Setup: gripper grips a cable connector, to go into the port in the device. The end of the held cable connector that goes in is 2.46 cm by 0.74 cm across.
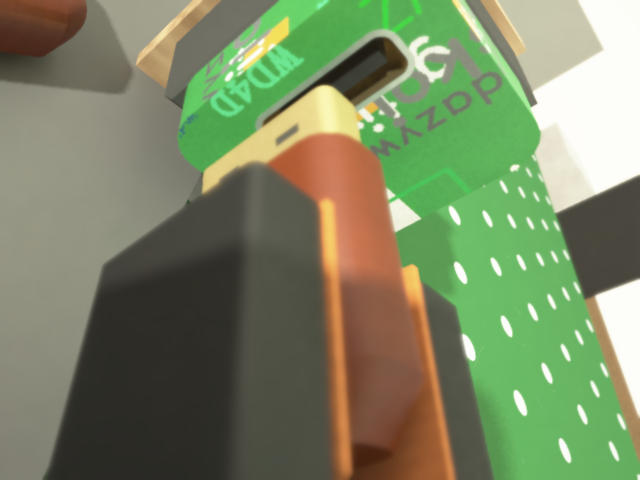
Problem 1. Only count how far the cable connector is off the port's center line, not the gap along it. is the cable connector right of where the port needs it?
no
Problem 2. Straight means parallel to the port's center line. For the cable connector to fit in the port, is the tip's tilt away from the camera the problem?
No
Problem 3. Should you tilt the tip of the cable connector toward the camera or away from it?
away
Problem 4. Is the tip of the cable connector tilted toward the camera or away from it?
toward
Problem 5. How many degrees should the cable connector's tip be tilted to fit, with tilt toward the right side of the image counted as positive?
2.3°
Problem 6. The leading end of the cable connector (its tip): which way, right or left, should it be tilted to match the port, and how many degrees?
Right, 2.3°
